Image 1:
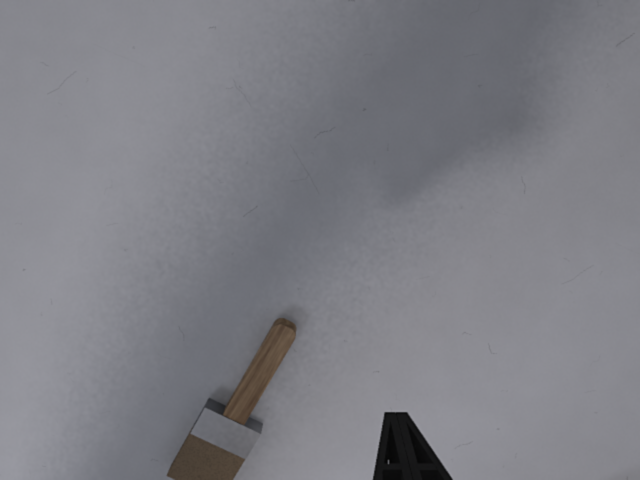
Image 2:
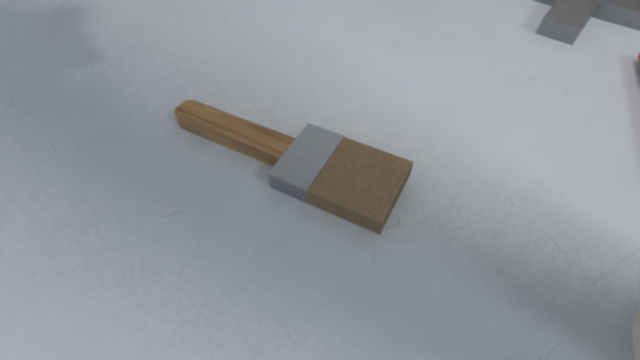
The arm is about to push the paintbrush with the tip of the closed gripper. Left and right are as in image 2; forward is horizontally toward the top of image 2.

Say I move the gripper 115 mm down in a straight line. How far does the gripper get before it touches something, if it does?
All the way
